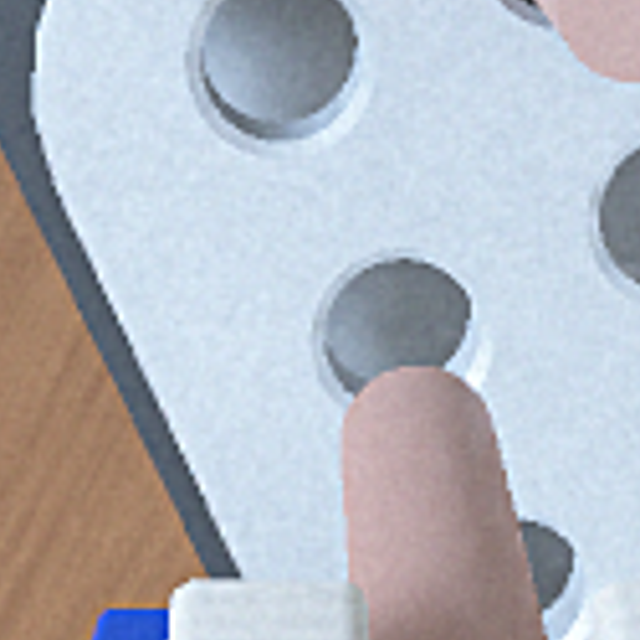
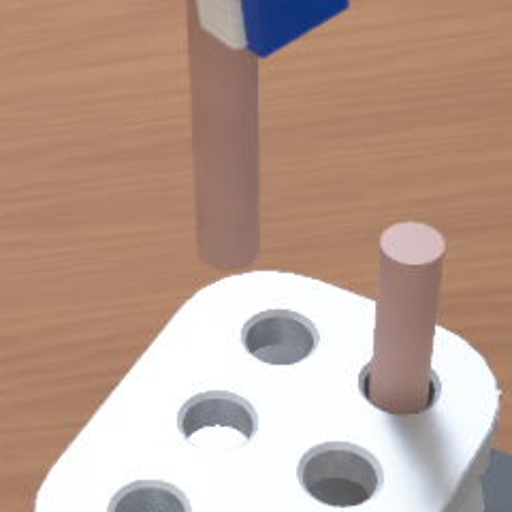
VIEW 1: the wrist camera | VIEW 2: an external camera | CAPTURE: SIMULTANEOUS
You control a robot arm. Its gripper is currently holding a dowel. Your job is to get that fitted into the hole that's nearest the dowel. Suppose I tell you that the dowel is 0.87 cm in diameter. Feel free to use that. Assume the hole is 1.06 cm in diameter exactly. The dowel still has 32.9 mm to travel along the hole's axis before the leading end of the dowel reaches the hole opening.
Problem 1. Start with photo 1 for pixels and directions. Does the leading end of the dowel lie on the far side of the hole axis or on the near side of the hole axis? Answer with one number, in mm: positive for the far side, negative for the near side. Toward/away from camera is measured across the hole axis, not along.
-3.6

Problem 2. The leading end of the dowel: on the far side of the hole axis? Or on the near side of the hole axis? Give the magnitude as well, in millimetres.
3.6 mm to the near side

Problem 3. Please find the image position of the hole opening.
(402, 340)

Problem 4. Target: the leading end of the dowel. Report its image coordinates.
(417, 441)

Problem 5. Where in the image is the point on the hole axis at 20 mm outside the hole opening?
(423, 429)

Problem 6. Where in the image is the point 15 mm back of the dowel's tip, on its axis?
(431, 533)

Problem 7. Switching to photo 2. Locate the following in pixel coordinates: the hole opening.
(217, 420)

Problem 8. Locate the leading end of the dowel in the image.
(228, 249)

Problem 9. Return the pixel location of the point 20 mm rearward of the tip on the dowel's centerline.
(225, 138)

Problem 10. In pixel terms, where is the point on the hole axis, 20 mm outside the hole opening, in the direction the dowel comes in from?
(216, 329)

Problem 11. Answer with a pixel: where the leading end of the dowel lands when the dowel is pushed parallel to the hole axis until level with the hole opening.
(229, 405)

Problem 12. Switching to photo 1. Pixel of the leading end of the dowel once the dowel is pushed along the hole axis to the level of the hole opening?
(383, 291)

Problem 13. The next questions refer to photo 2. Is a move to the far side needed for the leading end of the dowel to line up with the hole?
no

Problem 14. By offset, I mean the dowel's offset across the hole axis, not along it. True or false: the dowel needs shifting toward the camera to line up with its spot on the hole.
True
